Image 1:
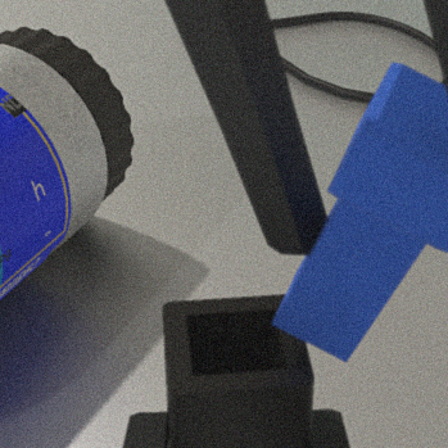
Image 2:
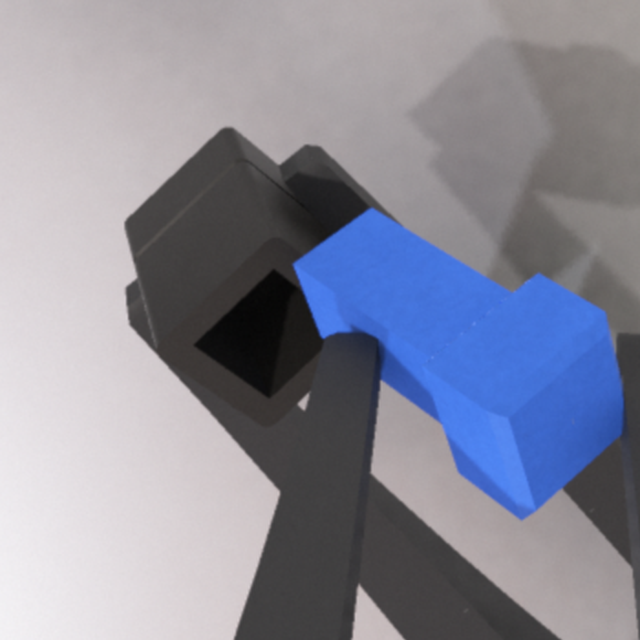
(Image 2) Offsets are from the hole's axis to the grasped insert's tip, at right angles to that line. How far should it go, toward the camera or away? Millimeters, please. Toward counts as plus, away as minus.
-4.7 mm
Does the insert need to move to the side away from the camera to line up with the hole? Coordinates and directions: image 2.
Yes
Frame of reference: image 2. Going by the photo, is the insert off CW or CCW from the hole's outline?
It's off 25° CW.
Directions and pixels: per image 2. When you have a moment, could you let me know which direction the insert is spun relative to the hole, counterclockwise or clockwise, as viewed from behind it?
Clockwise
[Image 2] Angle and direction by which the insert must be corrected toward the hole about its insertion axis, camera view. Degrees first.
25° counterclockwise
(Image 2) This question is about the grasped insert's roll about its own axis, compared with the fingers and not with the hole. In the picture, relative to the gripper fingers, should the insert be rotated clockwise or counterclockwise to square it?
It should be rotated clockwise.
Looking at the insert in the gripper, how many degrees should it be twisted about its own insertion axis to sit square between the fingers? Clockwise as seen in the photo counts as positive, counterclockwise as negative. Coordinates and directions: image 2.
17°
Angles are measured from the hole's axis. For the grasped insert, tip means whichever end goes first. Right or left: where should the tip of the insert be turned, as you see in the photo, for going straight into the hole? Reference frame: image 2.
right
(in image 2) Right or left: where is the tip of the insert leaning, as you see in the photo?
left
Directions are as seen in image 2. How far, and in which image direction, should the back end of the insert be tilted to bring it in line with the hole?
21° to the left
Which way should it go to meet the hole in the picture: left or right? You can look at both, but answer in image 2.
Left
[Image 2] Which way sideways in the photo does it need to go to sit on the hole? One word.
left
